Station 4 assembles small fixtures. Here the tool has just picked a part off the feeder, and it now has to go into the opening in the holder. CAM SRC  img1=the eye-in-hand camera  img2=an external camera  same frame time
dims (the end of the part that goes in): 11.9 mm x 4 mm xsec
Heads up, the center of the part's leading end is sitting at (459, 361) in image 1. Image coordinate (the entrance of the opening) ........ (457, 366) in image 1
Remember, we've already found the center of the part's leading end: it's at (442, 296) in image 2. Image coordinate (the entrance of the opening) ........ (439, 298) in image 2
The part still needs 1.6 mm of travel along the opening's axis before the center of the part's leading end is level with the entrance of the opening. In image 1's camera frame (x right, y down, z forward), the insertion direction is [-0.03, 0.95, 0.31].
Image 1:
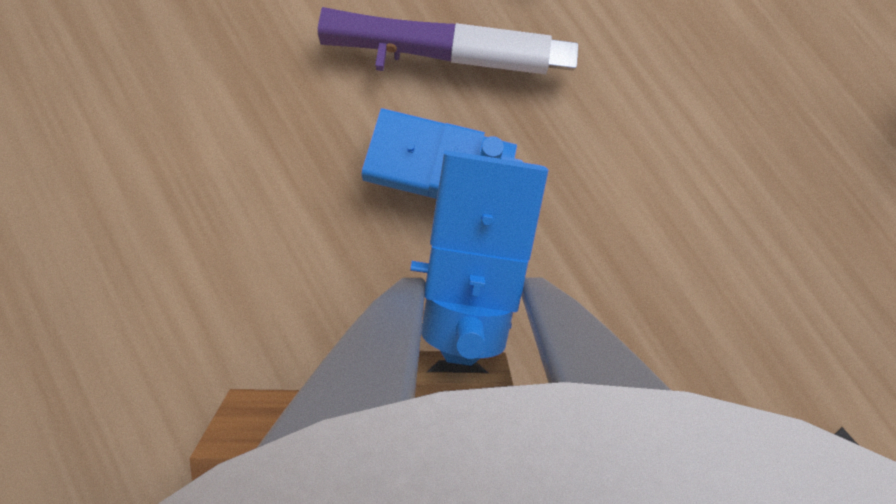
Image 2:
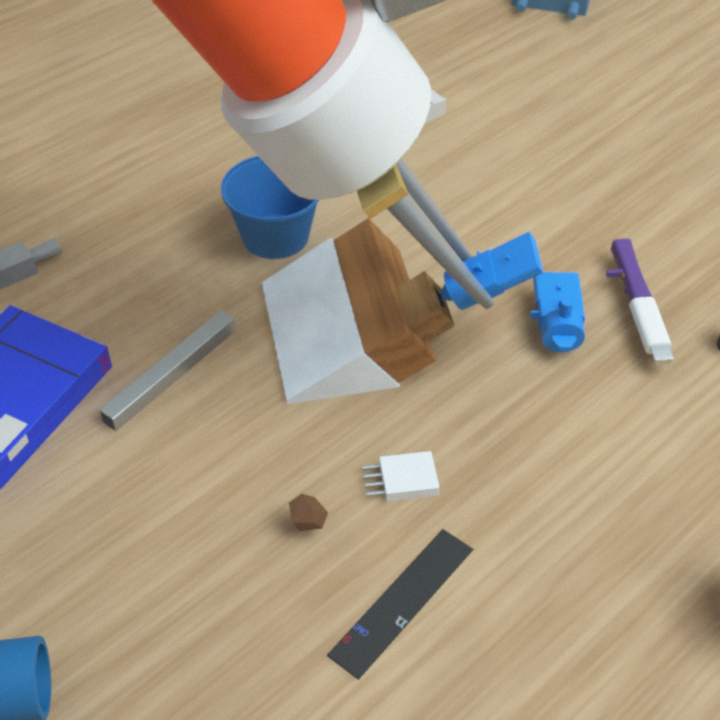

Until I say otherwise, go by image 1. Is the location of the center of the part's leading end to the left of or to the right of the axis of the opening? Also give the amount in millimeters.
right, 0.4 mm
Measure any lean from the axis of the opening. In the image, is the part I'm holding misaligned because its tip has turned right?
No
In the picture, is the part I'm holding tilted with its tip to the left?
Yes
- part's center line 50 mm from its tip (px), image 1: (494, 166)
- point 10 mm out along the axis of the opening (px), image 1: (458, 330)
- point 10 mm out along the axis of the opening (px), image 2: (457, 287)
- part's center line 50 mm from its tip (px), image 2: (533, 253)
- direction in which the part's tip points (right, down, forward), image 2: [-0.84, 0.39, 0.37]
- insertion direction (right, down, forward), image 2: [-0.82, 0.49, 0.30]
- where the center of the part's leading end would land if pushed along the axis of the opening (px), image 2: (439, 298)
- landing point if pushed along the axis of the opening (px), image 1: (458, 367)
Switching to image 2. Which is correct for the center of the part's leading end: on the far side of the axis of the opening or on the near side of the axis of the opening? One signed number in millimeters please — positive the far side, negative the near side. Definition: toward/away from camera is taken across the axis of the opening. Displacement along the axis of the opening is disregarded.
-0.6
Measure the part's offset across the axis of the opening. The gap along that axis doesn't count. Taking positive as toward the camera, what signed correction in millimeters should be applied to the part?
-0.6 mm
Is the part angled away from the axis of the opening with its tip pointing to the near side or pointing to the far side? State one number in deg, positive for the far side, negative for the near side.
4
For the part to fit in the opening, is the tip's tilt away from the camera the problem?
Yes
